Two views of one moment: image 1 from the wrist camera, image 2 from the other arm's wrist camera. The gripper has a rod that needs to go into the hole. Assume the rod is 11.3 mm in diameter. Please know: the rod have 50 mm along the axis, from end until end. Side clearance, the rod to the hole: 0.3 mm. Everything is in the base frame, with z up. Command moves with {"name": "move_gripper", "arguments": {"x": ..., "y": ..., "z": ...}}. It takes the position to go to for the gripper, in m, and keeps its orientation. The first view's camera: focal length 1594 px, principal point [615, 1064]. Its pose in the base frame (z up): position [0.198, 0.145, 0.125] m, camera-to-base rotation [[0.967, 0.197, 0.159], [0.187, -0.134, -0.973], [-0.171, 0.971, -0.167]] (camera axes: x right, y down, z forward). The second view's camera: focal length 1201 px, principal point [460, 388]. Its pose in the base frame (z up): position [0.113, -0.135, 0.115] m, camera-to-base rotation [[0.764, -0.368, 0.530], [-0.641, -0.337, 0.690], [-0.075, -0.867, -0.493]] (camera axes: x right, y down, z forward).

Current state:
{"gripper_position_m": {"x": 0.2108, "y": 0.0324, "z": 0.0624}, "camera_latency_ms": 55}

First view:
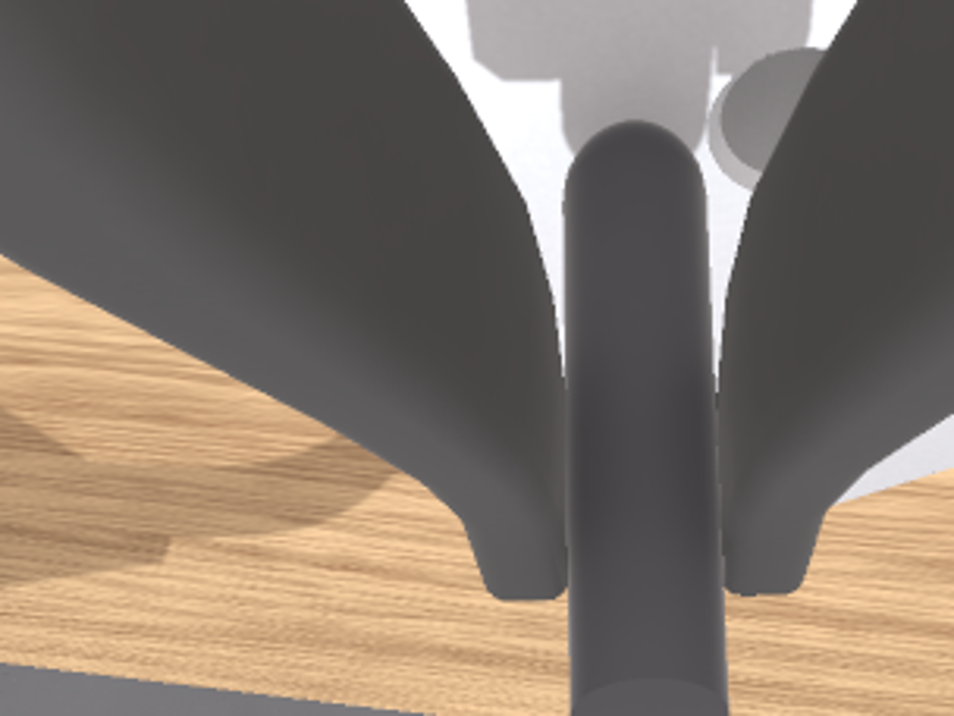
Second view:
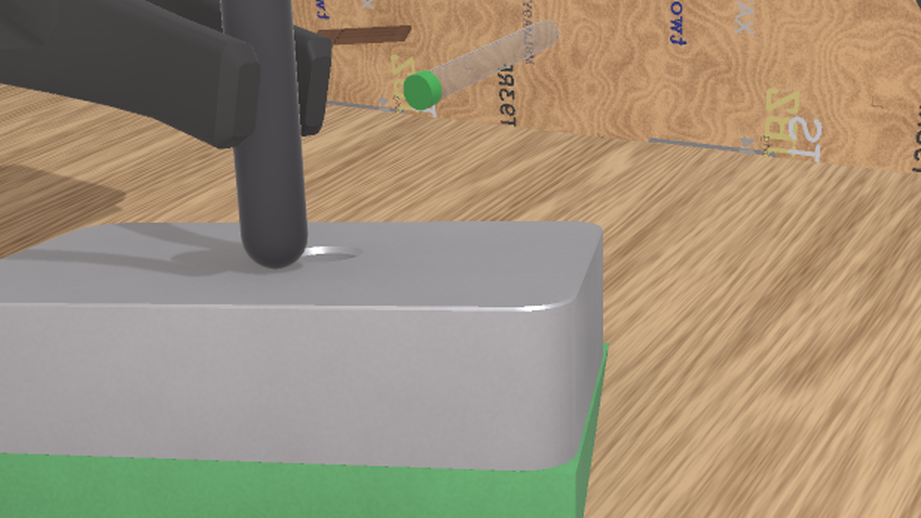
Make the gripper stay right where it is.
{"name": "move_gripper", "arguments": {"x": 0.2108, "y": 0.0324, "z": 0.0624}}

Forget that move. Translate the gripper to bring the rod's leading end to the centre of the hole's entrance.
{"name": "move_gripper", "arguments": {"x": 0.2228, "y": 0.0363, "z": 0.0598}}
